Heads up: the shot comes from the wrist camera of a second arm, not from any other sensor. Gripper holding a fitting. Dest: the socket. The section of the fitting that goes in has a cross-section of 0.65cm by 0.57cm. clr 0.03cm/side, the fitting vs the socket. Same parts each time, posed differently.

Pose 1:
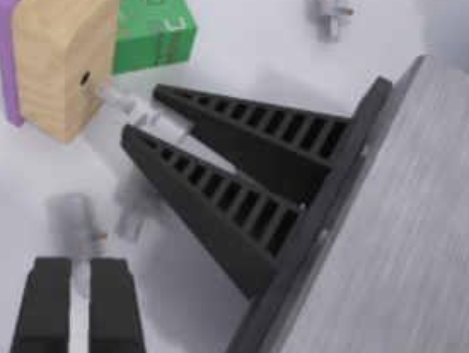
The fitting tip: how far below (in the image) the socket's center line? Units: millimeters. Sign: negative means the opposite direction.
+0.4
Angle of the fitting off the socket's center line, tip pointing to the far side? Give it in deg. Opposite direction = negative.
+1
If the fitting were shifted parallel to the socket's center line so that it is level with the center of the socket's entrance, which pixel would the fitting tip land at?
(83, 78)
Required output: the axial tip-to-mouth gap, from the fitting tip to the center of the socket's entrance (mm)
6.7 mm

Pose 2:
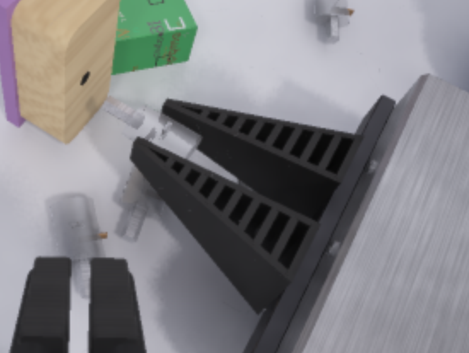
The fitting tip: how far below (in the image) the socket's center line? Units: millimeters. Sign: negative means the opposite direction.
+3.8
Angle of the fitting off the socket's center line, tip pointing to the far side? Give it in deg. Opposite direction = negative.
+2
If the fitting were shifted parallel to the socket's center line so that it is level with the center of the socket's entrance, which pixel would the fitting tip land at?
(82, 88)
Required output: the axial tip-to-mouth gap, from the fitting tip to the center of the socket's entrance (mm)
11.6 mm
